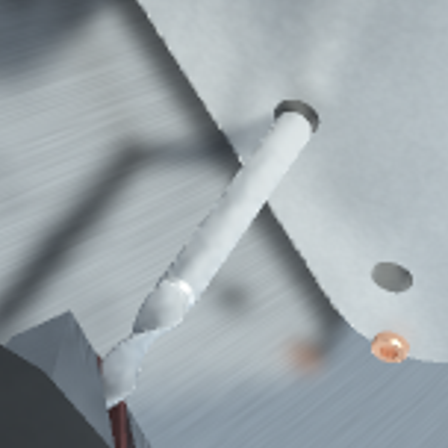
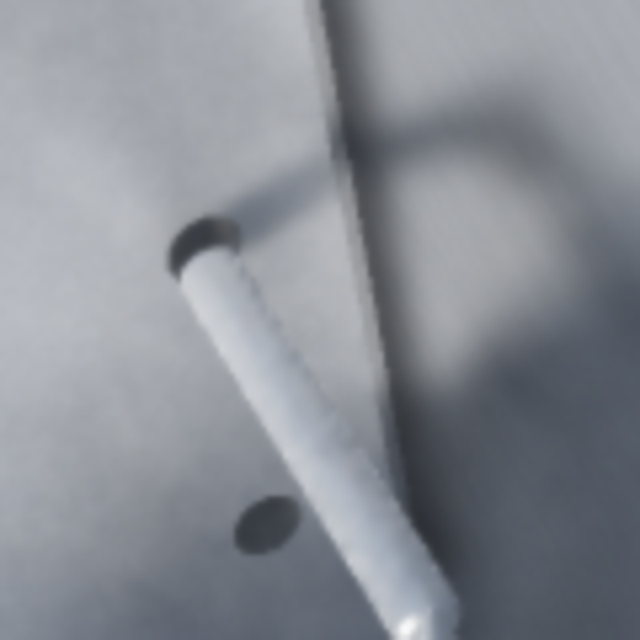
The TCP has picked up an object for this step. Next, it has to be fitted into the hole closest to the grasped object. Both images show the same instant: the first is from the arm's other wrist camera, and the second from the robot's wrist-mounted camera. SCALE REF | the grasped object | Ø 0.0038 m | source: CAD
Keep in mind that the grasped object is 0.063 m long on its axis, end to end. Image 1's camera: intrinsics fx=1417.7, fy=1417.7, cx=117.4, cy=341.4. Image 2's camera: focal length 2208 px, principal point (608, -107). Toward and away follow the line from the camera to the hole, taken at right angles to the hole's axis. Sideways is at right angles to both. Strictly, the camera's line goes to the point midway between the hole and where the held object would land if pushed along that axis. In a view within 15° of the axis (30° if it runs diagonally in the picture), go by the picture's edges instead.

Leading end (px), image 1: (295, 126)
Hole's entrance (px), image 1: (296, 118)
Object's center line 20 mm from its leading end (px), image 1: (213, 241)
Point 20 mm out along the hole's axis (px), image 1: (231, 256)
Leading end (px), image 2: (207, 268)
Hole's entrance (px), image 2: (205, 250)
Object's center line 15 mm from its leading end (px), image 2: (318, 445)
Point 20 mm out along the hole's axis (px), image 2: (345, 450)
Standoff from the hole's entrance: 1.5 mm
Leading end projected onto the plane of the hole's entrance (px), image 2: (198, 254)
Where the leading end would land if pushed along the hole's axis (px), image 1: (299, 116)
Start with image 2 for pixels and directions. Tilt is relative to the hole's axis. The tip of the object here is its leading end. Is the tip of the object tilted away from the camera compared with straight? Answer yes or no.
no
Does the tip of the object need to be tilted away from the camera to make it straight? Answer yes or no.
yes
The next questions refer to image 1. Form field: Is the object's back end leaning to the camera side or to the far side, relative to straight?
The back end leans 6° to the camera side.
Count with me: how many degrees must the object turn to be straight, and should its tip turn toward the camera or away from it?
6 degrees, toward the camera.
